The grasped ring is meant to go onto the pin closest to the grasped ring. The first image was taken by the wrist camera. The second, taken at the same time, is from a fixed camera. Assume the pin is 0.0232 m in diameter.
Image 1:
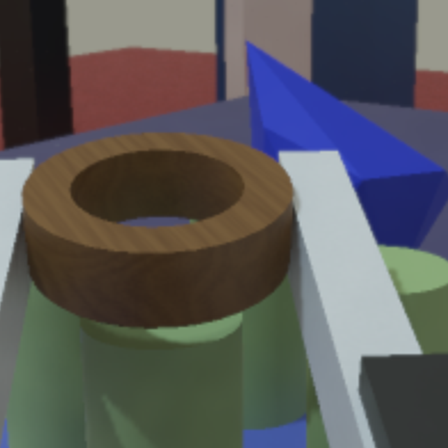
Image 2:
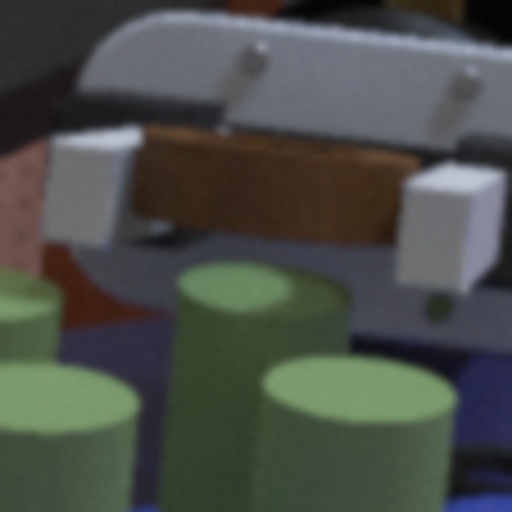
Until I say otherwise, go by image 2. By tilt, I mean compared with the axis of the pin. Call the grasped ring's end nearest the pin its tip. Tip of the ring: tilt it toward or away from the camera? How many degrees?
Away, 11.6°
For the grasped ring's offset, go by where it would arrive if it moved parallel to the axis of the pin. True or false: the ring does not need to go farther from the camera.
False
